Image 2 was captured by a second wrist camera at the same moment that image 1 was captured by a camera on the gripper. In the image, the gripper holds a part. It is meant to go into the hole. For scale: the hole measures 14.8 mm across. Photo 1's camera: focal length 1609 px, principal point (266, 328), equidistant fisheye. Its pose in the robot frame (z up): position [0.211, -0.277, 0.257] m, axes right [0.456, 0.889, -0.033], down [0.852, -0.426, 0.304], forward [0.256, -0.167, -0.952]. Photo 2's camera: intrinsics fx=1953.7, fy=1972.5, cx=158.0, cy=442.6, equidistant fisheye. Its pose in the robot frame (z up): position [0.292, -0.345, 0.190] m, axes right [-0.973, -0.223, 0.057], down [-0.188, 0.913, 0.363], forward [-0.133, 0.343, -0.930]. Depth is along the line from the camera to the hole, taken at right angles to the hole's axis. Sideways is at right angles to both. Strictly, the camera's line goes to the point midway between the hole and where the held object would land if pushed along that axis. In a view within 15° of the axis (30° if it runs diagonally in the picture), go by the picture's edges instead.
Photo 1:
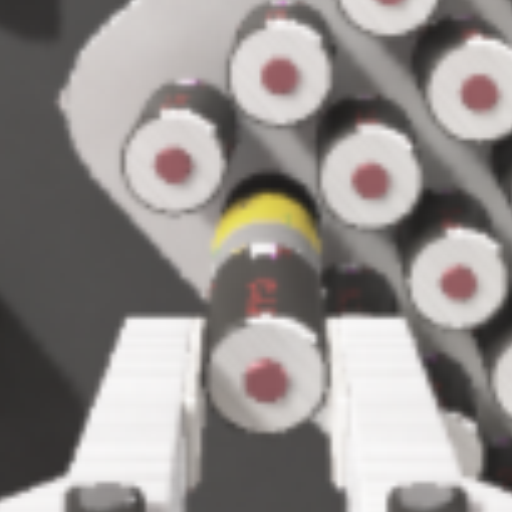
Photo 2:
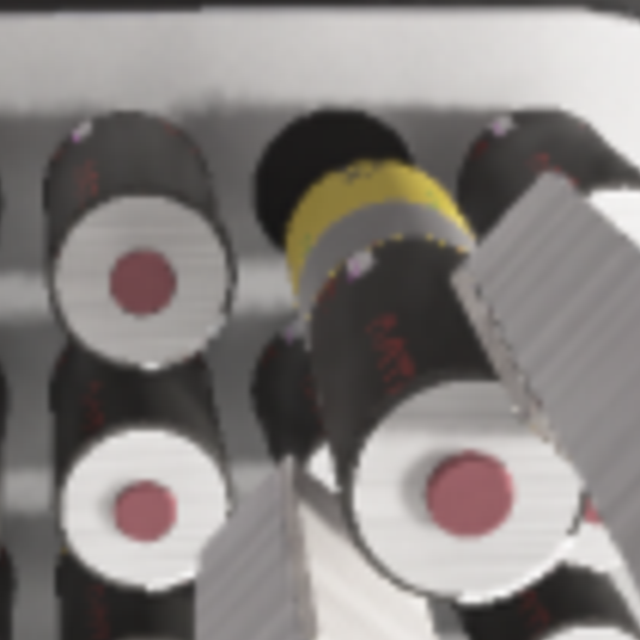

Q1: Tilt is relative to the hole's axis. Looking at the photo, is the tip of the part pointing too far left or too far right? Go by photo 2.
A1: It's pointing too far right.

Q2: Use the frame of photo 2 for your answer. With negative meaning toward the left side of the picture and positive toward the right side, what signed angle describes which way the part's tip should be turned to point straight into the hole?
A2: -3°
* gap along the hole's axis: 17.1 mm
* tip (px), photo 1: (266, 243)
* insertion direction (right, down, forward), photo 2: [-0.06, -0.36, 0.93]
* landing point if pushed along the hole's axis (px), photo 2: (343, 195)
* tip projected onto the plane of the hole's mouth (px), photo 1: (269, 214)
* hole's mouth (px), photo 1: (270, 219)
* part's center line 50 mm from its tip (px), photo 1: (266, 378)
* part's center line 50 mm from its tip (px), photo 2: (468, 490)
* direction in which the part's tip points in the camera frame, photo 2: [0.00, -0.36, 0.93]

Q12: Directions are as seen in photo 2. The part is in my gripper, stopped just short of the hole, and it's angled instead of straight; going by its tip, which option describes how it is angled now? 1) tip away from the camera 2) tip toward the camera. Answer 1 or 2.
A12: 1

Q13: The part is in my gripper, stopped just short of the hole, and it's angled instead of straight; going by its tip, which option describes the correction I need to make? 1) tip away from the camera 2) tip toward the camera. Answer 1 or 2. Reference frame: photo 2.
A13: 2
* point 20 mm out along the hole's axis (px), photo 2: (372, 253)
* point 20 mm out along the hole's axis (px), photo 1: (266, 254)
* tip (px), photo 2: (375, 248)
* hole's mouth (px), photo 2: (335, 190)
